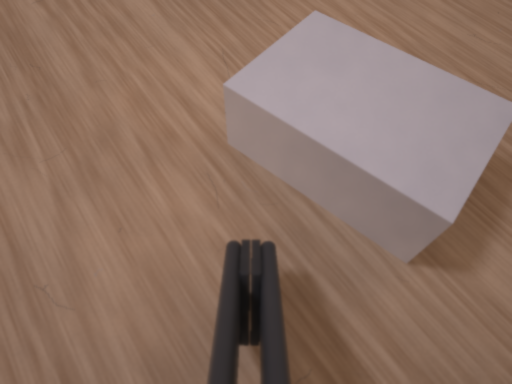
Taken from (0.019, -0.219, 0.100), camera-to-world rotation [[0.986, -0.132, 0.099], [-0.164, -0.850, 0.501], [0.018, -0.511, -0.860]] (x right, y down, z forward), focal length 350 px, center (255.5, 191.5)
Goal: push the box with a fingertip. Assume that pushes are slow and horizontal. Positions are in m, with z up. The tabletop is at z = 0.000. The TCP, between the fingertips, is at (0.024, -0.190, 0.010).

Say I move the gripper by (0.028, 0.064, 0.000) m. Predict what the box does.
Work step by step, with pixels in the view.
The push goes from (250, 273) to (299, 90).
In the view, it goes mostly up.
The center of mass is at (357, 126). Projected to the push's height, it's at (353, 135).
The push's line passes left of the center of mass.
Pushing up, left of the center of mass, turns it clockwise.
Answer: It slides, and turns clockwise by about 45° (seen from above).
